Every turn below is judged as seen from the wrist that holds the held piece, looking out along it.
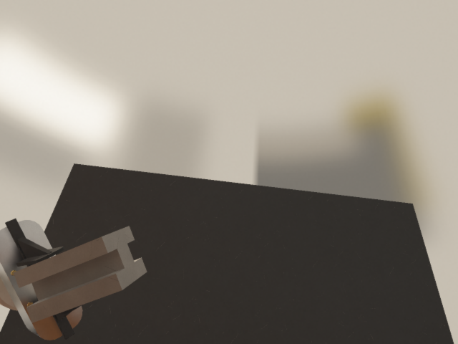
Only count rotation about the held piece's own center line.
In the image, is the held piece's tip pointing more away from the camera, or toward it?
Toward
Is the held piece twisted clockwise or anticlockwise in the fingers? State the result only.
Anticlockwise
